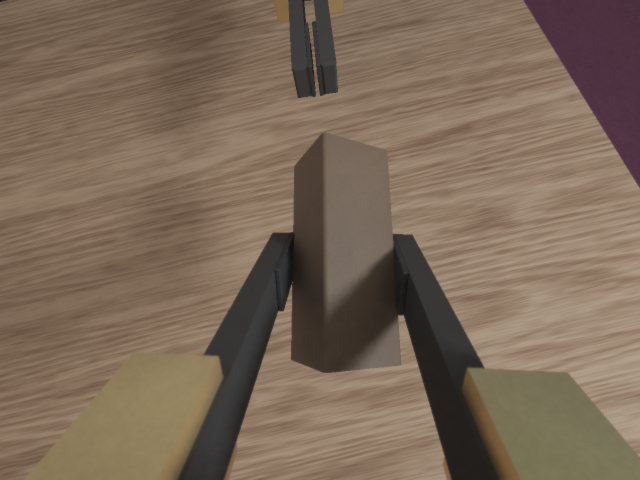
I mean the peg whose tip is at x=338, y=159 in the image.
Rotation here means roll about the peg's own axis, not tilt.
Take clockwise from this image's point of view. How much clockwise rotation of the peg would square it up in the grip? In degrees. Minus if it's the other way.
-29.8
